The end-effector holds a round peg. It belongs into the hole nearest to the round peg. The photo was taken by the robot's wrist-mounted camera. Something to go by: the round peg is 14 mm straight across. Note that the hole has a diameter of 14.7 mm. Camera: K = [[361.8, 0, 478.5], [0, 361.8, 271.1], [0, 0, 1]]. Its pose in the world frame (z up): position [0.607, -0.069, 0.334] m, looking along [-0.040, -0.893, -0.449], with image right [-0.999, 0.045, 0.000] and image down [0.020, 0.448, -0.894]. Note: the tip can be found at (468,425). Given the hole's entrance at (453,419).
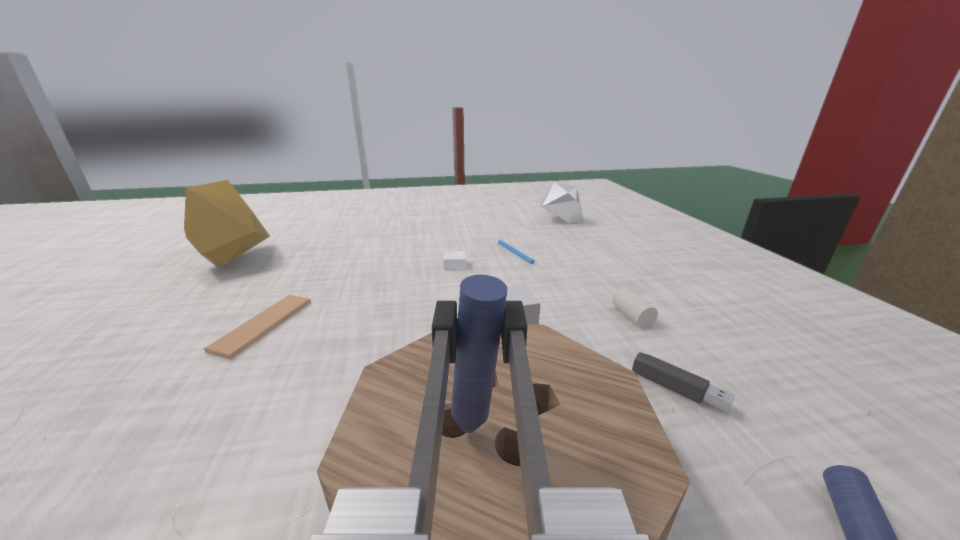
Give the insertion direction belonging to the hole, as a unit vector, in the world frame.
[0.00, 0.00, -1.00]
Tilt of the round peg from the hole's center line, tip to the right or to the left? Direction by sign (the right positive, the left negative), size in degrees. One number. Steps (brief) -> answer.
Tip at (468,425)
50 mm back along its center line: (479,323)
If it were straight, that would be at (466,315)
The difference has a component of 12.7 px to the right
At about 3.16 px/mm, that's 12.7 / 3.16 = 4.0 mm
Its top leans asin(4.0 / 50) = 5° that way, so its tip points to the left
So: -5
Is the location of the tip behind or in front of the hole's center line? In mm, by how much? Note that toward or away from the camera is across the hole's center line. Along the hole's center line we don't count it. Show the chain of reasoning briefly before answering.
Tip at (468,425), hole at (453,419)
Gap along the axis ≈ 3.9 mm
Pushed straight in, it lands at (468,432)
Its miss has a component of 13.9 px toward the viewer
Scale that way ≈ 2.1 px/mm
Offset = 13.9 / 2.1 = 6.6 mm
So: in front, 6.6 mm
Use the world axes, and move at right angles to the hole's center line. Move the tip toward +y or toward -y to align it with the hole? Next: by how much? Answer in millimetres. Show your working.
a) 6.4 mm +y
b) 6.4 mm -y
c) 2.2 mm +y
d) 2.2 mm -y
Move to the right ≈ -5.7 mm, along [-1.00, -0.03, 0.00]
Move away from the viewer ≈ 6.6 mm, along [0.03, -1.00, 0.00]
y: -5.7 × -0.03 + 6.6 × -1.0 = -6.4 mm
So: b
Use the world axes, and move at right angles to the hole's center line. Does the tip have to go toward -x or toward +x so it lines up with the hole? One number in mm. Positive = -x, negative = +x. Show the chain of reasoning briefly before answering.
Move to the right ≈ -5.7 mm, along [-1.00, -0.03, 0.00]
Move away from the viewer ≈ 6.6 mm, along [0.03, -1.00, 0.00]
x: -5.7 × -1.0 + 6.6 × 0.03 = 5.9 mm
So: -5.9
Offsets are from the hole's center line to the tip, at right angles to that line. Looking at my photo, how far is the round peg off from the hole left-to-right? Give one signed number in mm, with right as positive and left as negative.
+5.7 mm
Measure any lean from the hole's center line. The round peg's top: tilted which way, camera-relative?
Toward the camera.
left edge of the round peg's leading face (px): (460,425)
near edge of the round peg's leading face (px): (468,433)
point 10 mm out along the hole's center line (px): (452,401)
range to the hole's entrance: 15.8 cm
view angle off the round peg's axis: 36°
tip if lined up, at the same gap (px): (453,412)
